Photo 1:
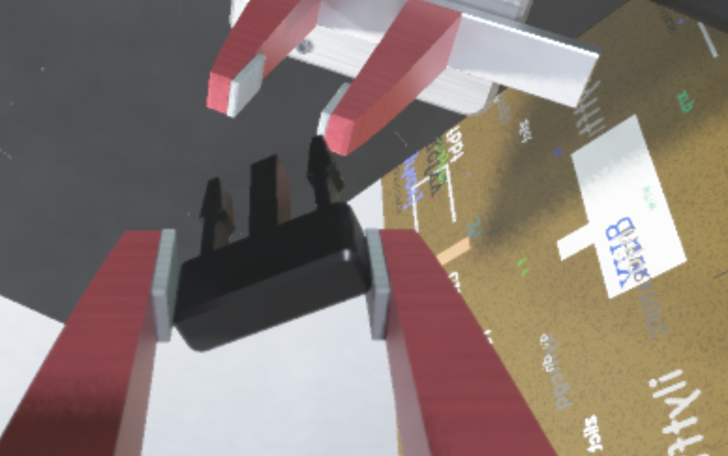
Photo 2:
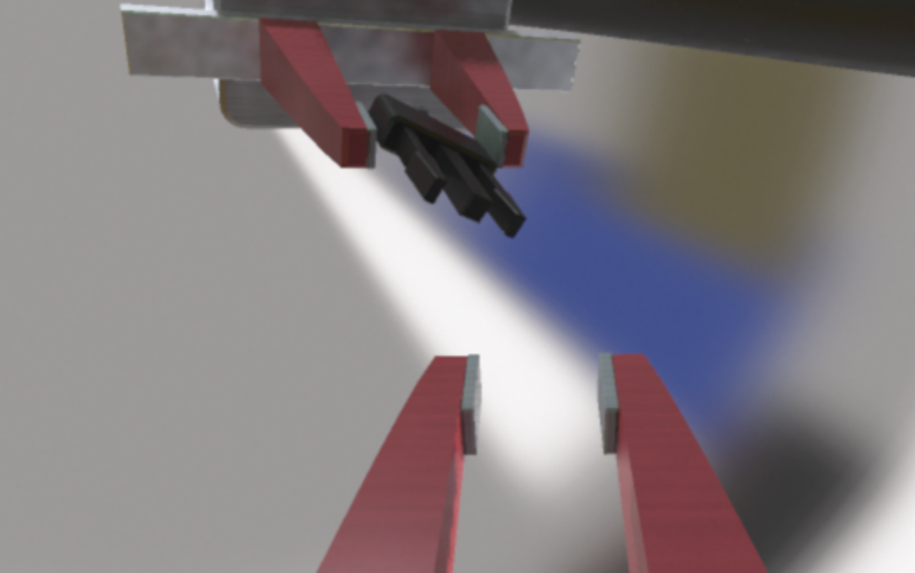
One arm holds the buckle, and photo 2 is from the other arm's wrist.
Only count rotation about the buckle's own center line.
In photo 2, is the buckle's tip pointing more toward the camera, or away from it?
Toward

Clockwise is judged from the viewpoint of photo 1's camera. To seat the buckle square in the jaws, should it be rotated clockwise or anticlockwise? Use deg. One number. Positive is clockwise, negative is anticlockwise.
25
